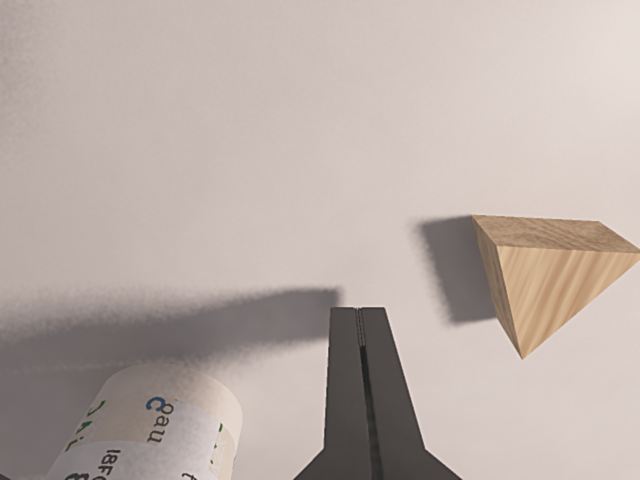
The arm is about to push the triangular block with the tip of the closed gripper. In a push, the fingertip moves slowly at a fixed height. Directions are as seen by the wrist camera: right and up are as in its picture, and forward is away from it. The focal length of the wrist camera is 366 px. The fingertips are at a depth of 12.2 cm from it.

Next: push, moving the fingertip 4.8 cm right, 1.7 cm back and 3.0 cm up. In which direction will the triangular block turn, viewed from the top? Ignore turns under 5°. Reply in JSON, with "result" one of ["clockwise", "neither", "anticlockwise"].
{"result": "clockwise"}
